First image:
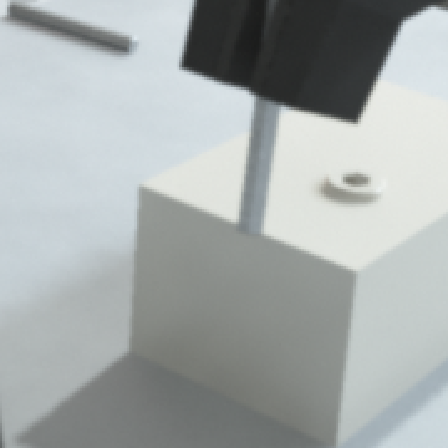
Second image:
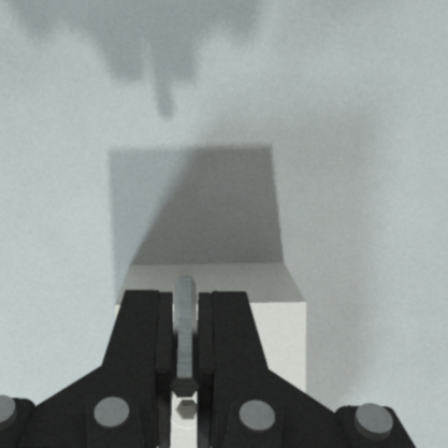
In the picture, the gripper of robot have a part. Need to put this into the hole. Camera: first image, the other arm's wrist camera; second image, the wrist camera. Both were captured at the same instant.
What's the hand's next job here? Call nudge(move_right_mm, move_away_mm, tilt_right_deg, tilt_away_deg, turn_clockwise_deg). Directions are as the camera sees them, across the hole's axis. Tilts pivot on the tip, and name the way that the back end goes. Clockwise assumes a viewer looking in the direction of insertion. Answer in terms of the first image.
nudge(15.8, 25.3, -3, -4, -2)
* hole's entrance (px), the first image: x=355, y=179
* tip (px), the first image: x=250, y=230
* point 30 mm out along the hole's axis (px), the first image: x=375, y=9
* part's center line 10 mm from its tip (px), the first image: x=258, y=169
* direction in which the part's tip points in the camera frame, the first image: [-0.13, 0.94, 0.31]
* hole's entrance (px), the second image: x=187, y=408
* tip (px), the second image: x=185, y=283
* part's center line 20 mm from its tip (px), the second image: x=185, y=326
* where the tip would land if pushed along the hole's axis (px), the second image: x=185, y=281
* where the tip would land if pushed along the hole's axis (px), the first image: x=249, y=238
